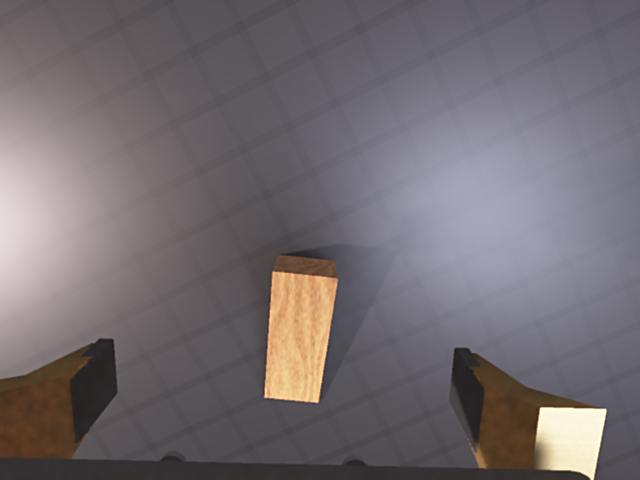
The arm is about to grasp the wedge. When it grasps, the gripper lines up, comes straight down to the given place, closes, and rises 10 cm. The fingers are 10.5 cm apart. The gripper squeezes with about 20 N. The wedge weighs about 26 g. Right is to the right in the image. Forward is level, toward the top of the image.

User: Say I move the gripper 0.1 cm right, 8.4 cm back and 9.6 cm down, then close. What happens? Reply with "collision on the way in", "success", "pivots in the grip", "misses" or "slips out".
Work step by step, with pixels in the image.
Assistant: Open fingertips: (206, 420) and (393, 425)
Their height above the table: 0.5 cm
Way in: clear.
Between the pads: nothing. They close 1.0 cm to the side of it.
Answer: misses
